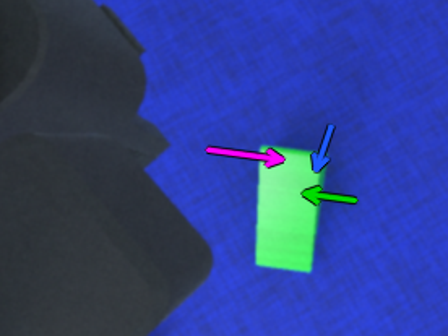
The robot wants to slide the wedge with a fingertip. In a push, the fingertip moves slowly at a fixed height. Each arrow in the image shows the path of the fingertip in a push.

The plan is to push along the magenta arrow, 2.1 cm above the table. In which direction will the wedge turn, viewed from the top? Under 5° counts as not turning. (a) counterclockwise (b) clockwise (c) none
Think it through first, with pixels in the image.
The push goes from (208, 149) to (281, 159).
In the image, it goes mostly right.
The center of mass is at (291, 192).
The push's line passes above the center of mass.
Pushing right, above the center of mass, turns it clockwise.
Answer: b
